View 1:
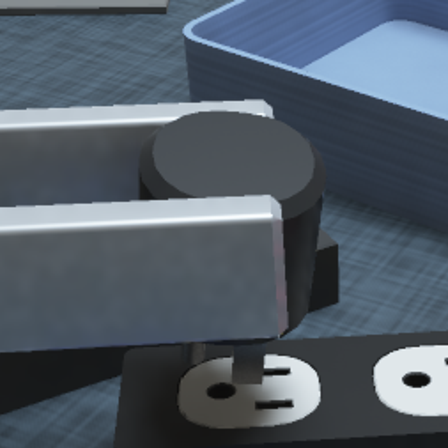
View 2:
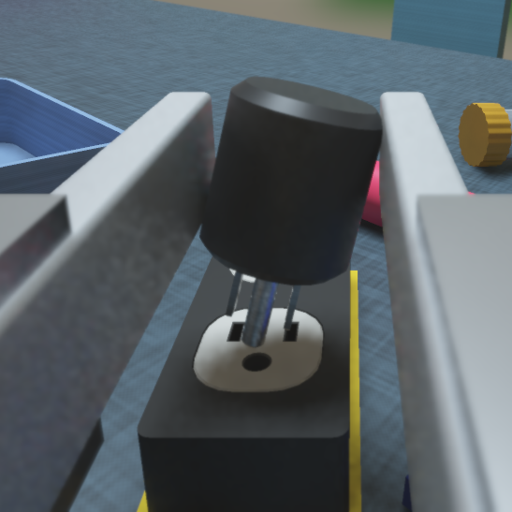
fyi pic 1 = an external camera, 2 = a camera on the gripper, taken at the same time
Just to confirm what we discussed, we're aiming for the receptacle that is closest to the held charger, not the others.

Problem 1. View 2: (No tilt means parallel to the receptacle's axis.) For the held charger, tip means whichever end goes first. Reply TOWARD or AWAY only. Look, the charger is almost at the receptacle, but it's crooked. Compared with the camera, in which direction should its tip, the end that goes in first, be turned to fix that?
AWAY
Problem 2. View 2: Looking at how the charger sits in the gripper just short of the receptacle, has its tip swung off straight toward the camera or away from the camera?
Its tip has swung 4.7° toward the camera.
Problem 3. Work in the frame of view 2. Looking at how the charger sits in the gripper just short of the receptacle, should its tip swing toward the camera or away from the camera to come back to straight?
Its tip should swing 4.7° away from the camera.
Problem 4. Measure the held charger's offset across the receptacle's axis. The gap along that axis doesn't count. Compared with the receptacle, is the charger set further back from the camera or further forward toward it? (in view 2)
Further forward
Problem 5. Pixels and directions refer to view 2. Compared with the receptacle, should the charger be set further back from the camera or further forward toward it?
Further back
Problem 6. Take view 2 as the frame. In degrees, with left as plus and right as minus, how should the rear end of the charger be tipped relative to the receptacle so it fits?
+15.1°
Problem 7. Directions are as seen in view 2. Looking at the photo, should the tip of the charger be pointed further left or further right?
It should be pointed further right.
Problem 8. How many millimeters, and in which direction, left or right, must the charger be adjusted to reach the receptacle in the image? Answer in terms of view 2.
0.8 mm, right
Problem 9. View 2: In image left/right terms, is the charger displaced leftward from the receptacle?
Yes
